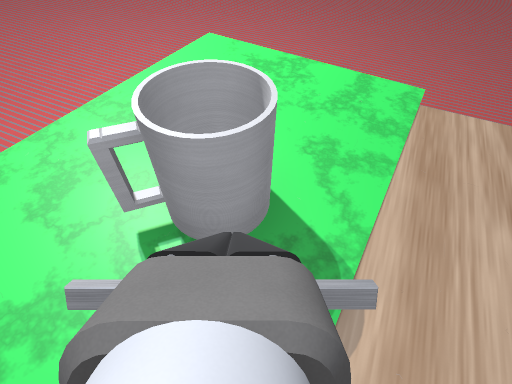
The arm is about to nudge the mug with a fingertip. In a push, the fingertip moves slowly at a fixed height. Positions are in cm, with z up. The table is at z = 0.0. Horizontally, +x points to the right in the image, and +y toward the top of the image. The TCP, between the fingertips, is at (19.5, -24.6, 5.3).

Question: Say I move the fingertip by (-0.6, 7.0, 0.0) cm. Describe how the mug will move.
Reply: It slides, and turns counterclockwise by about 20° (seen from above).
